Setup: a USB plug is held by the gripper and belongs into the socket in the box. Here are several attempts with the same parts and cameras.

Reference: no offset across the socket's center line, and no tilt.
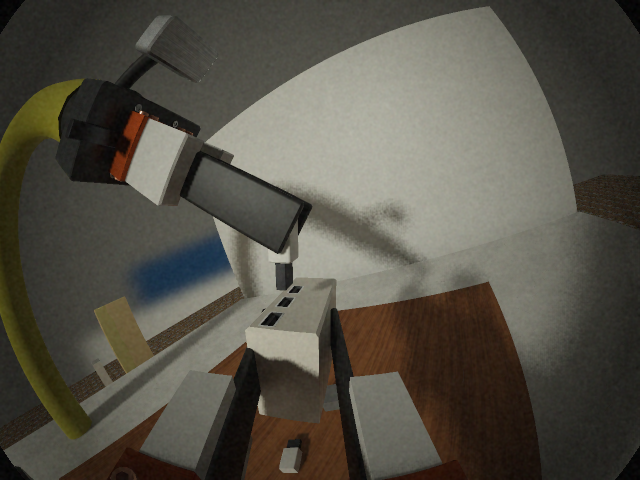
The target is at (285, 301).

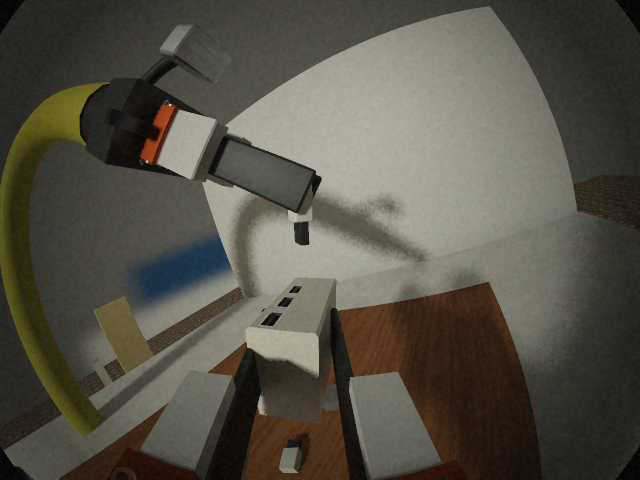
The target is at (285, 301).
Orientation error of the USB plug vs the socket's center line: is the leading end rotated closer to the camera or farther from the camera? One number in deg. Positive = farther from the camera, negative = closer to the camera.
3
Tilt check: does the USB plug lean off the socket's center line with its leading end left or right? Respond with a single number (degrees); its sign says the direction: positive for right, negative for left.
3
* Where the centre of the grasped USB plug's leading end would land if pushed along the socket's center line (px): (302, 286)
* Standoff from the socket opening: 23.8 mm

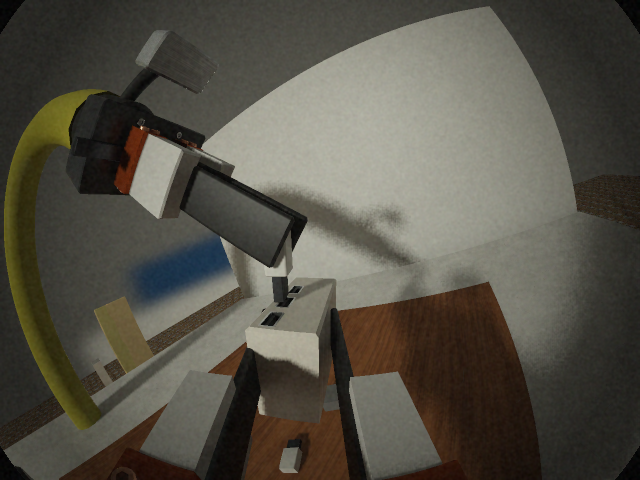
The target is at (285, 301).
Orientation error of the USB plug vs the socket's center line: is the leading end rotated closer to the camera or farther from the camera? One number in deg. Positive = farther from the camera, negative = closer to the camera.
1
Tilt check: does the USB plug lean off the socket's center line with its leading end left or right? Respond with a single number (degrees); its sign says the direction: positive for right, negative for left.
2
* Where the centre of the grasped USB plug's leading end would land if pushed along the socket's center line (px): (281, 300)
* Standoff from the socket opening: 1.4 mm

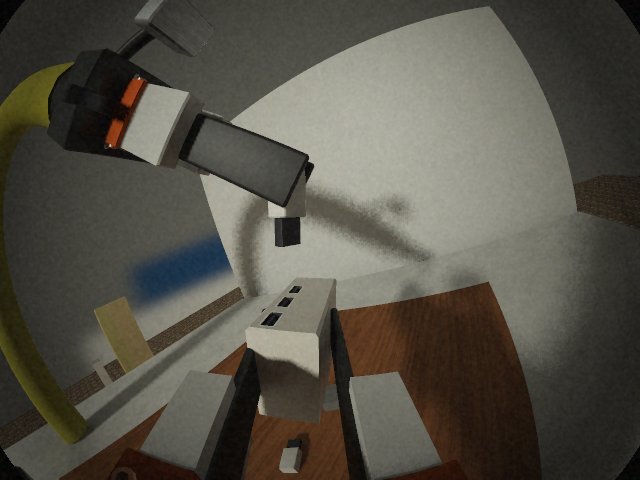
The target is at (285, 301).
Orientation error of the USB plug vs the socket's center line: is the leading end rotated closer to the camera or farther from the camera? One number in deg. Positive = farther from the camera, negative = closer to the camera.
0
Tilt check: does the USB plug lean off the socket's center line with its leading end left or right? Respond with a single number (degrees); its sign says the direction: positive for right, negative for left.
1
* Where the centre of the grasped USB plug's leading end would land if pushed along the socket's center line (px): (290, 302)
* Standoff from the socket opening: 26.0 mm

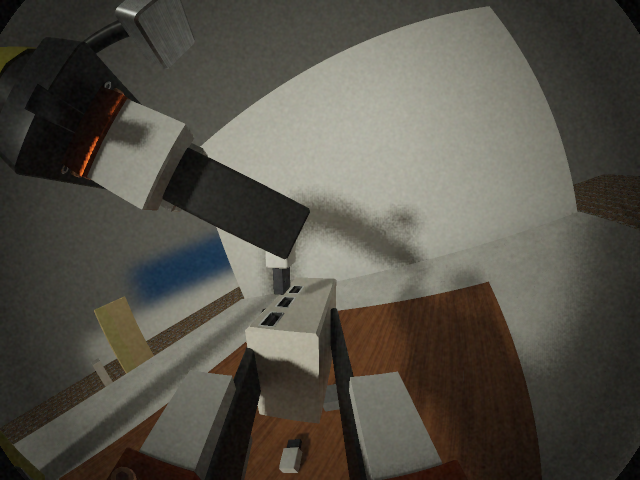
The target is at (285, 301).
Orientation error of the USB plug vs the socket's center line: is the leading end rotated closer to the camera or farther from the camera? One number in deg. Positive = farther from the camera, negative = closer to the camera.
0
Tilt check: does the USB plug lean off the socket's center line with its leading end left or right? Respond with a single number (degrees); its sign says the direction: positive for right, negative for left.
0
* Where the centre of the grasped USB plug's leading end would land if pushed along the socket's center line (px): (283, 300)
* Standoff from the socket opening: 5.0 mm

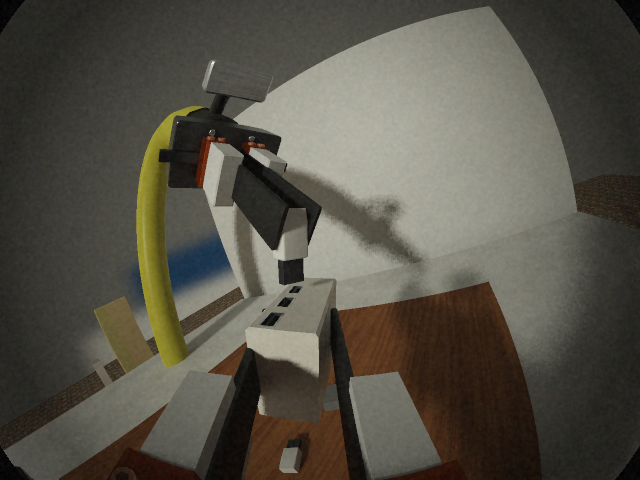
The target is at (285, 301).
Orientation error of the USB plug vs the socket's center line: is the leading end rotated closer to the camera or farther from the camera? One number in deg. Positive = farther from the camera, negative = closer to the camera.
0
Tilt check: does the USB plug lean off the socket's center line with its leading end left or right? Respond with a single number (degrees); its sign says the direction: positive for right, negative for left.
1
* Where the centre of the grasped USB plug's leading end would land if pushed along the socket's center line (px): (292, 295)
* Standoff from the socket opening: 6.7 mm

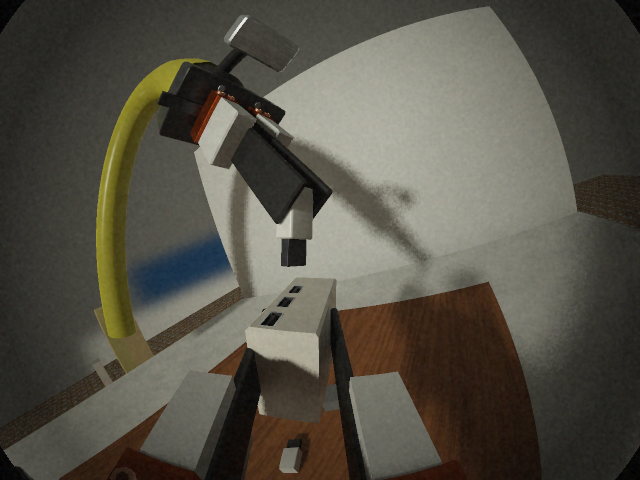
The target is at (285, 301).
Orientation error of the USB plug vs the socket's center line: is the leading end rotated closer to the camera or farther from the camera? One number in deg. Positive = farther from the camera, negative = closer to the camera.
-7
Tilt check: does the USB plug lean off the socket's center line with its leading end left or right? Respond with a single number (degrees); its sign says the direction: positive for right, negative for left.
-3
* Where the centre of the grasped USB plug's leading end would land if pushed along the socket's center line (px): (294, 300)
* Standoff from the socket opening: 16.3 mm

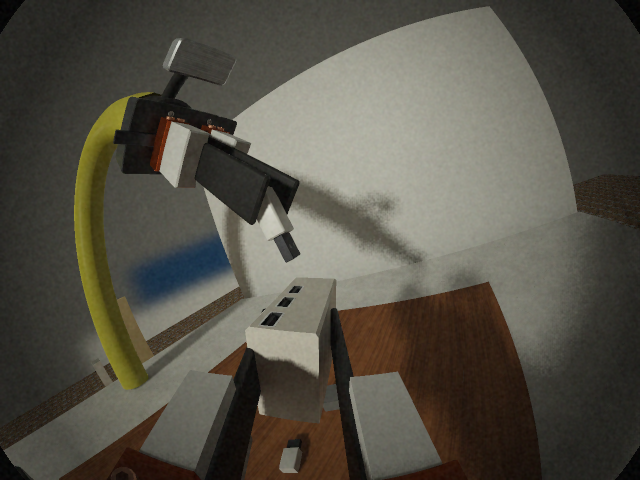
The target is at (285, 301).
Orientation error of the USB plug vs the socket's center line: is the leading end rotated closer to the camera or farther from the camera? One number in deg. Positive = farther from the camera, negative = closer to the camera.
-8
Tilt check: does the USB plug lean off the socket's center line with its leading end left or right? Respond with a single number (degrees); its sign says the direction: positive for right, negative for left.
26
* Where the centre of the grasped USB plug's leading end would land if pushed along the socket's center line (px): (294, 297)
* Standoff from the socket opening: 19.1 mm
